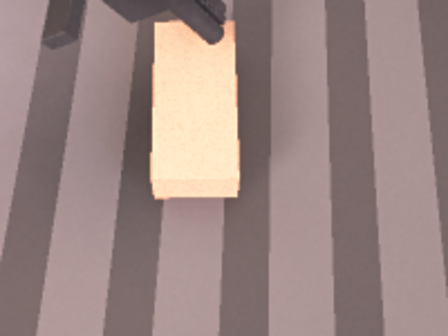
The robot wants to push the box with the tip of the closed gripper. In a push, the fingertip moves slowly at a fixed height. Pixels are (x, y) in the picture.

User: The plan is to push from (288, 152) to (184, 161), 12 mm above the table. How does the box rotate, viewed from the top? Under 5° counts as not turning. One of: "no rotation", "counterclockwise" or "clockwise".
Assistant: clockwise
